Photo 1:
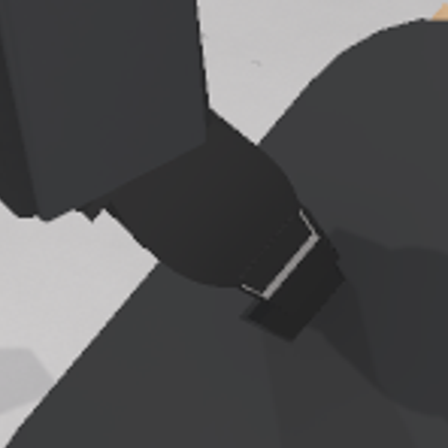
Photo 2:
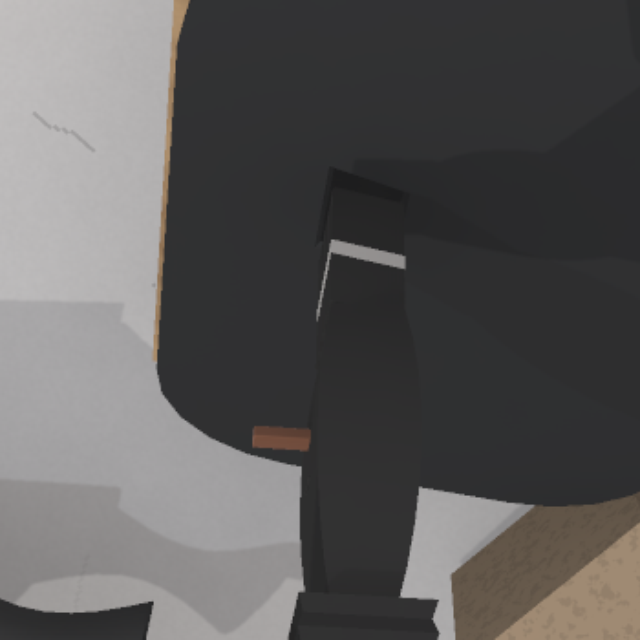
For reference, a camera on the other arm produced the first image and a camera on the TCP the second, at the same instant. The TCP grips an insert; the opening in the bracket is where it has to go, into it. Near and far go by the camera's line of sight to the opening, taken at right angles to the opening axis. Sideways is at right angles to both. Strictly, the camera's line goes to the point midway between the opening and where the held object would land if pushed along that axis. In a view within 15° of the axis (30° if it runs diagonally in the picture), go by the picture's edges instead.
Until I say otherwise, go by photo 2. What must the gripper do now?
Swing the insert's rear end 7° left, pivoting on its tip. Shift the insert 1.9 mm to the far side. Then push it straight in.
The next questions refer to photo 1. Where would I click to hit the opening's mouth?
(297, 292)
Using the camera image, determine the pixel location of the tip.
(296, 269)
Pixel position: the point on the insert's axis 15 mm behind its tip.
(232, 219)
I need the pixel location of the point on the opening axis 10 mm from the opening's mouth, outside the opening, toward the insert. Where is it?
(248, 255)
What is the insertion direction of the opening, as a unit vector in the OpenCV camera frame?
[0.59, 0.45, 0.67]
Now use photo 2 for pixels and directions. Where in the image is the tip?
(361, 224)
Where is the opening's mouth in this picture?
(362, 215)
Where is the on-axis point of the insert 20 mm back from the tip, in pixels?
(359, 420)
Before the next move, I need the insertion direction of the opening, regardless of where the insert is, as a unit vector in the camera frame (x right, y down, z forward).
[0.12, -0.75, 0.66]
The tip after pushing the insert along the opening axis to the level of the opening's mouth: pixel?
(365, 202)
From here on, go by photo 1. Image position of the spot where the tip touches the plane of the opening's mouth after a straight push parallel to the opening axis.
(308, 278)
